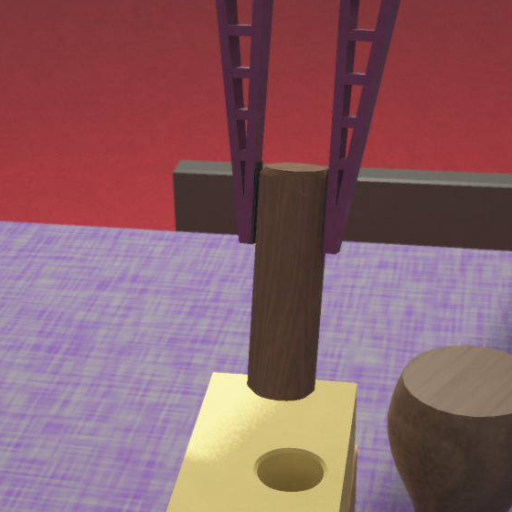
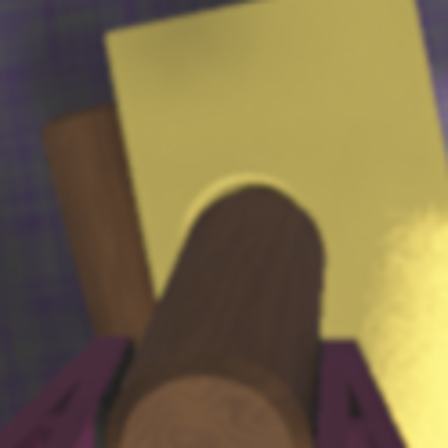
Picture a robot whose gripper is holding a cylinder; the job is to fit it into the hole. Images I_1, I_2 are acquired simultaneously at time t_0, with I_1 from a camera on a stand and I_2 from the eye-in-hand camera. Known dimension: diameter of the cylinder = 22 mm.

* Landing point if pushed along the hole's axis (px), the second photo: (270, 248)
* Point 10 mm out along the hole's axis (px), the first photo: (290, 445)
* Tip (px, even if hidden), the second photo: (255, 254)

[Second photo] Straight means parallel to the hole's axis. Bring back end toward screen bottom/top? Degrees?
Toward screen top, 15°

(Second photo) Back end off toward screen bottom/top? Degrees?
Toward screen bottom, 15°
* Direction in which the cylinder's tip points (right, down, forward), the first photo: [-0.03, 0.96, 0.29]

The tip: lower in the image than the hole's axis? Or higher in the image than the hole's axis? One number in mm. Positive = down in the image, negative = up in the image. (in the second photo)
+0.5

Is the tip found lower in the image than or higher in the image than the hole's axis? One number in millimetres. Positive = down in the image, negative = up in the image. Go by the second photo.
+0.5
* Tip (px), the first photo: (280, 391)
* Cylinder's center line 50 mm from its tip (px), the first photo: (290, 241)
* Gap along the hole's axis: 30.1 mm
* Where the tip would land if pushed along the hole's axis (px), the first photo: (280, 466)
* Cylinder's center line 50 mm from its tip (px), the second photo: (226, 374)

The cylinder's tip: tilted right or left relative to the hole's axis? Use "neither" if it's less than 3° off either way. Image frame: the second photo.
neither

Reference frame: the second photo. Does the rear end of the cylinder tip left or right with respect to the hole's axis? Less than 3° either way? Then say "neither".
neither
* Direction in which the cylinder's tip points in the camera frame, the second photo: [0.00, -0.27, 0.96]
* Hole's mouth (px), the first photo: (290, 469)
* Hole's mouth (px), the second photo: (249, 245)
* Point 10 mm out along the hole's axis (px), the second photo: (244, 246)
